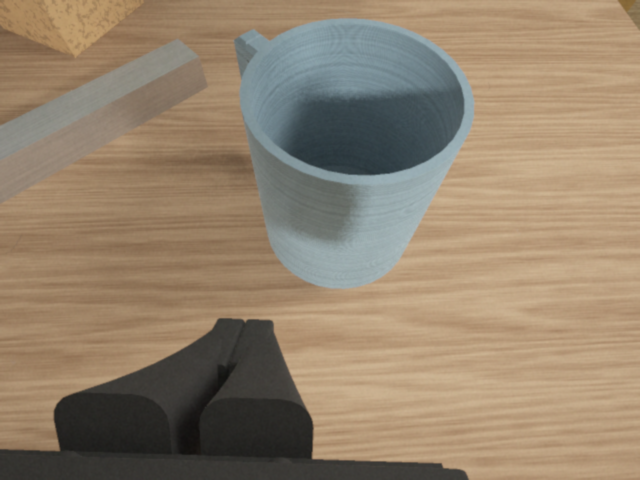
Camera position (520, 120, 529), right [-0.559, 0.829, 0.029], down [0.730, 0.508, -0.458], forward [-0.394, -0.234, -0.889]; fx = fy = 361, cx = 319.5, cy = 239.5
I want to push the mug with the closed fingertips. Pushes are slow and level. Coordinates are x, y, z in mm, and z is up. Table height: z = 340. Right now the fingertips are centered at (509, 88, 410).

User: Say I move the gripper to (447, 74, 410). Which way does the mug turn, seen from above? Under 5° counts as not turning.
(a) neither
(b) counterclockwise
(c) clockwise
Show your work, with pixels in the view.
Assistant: The push goes from (245, 335) to (316, 184).
In the view, it goes mostly up.
The center of mass is at (335, 173). Projected to the push's height, it's at (340, 132).
The push's line passes through the center of mass.
Pushing up, through the center of mass, slides it with almost no turn.
Answer: a

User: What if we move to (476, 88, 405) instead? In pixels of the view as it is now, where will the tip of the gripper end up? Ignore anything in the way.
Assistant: (304, 263)

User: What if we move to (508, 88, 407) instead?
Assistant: (249, 333)

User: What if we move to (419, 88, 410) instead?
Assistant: (382, 156)

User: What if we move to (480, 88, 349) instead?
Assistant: (301, 313)

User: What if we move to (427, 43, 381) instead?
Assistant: (289, 163)

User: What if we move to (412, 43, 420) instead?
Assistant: (304, 83)

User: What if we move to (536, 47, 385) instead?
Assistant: (126, 345)

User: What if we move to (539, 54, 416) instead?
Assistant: (90, 345)
